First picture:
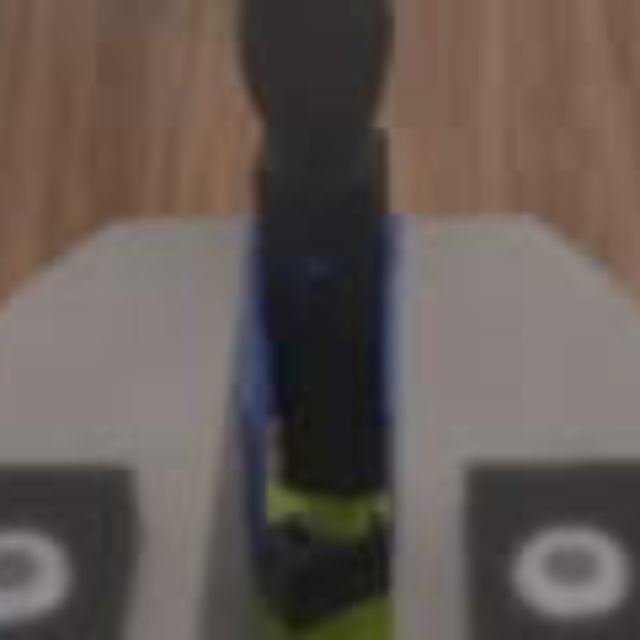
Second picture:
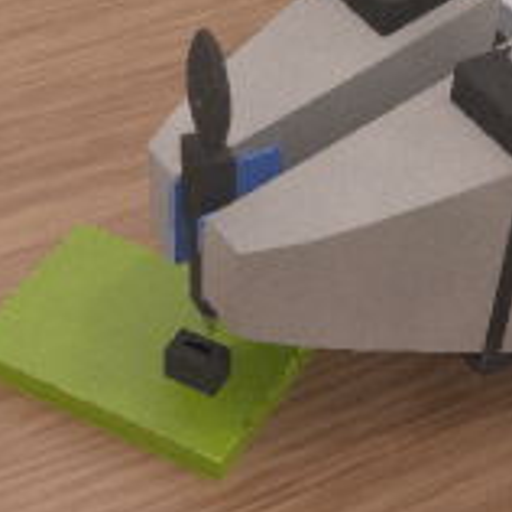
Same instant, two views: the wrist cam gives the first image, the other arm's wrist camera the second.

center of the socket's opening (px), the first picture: x=320, y=527
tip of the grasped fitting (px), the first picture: x=335, y=530
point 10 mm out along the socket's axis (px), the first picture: x=310, y=419
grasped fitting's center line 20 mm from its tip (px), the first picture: x=326, y=295
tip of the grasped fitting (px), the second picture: x=208, y=326
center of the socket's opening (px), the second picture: x=198, y=346
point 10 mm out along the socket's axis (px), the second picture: x=199, y=295
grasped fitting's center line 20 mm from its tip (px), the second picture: x=208, y=214
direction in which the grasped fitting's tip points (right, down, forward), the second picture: [-0.04, 0.62, 0.79]
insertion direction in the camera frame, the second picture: [-0.07, 0.60, 0.80]
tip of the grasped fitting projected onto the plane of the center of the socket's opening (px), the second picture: x=207, y=336
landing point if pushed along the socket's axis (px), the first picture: x=337, y=552
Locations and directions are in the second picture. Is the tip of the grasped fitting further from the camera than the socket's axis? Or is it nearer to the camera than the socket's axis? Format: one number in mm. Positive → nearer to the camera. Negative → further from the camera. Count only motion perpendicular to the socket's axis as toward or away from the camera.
-2.1
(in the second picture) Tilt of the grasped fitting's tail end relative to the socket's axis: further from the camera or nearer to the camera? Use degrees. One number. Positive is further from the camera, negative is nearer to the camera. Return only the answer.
1
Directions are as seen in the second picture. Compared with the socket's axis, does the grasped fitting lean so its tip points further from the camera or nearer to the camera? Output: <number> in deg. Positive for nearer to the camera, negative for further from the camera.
1
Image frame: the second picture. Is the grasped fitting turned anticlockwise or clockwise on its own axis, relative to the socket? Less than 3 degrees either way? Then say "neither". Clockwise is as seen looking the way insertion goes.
clockwise
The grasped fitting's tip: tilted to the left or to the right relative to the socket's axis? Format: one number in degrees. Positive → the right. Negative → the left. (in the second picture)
1
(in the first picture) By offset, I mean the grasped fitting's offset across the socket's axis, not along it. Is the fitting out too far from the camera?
No
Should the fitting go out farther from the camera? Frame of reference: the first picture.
Yes
